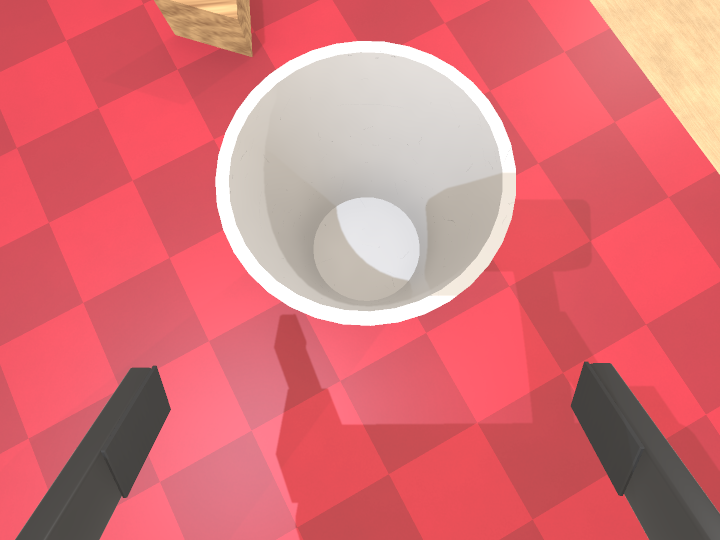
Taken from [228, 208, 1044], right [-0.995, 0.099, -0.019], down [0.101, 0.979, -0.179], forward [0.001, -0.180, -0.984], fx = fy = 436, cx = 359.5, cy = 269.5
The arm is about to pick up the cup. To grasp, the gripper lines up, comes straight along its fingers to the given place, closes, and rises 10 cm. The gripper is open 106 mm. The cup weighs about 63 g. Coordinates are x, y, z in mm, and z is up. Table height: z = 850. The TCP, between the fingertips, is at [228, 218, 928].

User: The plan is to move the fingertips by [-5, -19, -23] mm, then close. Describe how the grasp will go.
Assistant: A finger catches its edge, and pushes it aside.

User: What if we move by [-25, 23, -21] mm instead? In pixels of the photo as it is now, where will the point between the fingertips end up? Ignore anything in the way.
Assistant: [460, 451]

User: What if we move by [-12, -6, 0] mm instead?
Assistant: [412, 357]

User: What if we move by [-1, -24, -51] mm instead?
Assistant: [365, 309]

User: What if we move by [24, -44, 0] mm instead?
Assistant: [265, 229]

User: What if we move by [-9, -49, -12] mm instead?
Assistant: [381, 215]

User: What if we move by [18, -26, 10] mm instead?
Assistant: [286, 288]

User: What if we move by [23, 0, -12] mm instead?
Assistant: [289, 390]

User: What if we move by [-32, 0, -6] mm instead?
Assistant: [487, 374]
